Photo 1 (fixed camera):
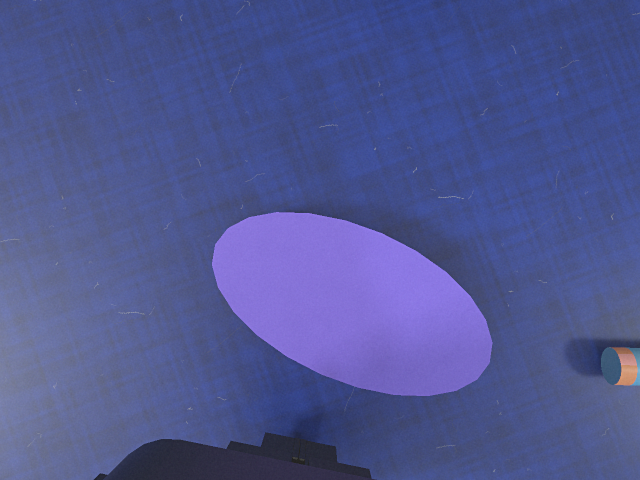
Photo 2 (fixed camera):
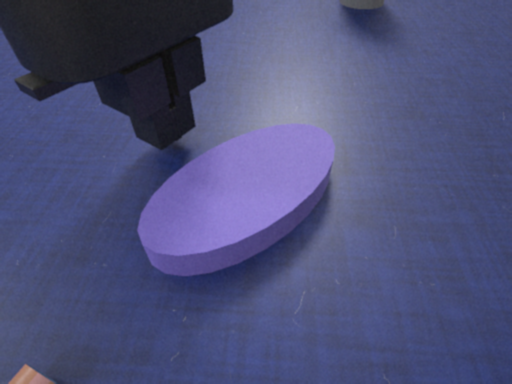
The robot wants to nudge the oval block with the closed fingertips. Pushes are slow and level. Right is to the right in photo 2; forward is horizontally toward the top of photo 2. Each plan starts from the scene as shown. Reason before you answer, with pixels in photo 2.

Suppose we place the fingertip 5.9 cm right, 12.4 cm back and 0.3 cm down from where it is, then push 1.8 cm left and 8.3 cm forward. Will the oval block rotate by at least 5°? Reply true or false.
Center of mass: (248, 188)
Path: (257, 326) to (226, 180)
Looking along the push, its line passes 1.1 cm left of the center of mass.
Pushing on the left turns it clockwise.
Answer: true

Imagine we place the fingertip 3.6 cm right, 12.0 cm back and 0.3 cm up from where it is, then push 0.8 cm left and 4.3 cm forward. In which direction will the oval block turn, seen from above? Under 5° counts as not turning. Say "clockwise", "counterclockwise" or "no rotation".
Center of mass: (248, 188)
Path: (199, 310) to (194, 224)
Looking along the push, its line passes 3.0 cm left of the center of mass.
Pushing on the left turns it clockwise.
Answer: clockwise

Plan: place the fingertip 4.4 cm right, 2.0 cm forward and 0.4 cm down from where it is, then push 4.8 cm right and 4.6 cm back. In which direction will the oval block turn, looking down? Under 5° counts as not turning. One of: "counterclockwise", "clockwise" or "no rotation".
Center of mass: (248, 188)
Path: (235, 121) to (311, 163)
Looking along the push, its line passes 4.4 cm left of the center of mass.
Pushing on the left turns it clockwise.
Answer: clockwise

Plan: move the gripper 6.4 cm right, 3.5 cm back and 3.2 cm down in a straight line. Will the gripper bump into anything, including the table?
Path of the gripper's tip: (167, 133) to (264, 204)
Height above the table: 0.9 cm to -2.3 cm
After 2.4 cm, a finger hits the table at (185, 146).
Answer: Yes.
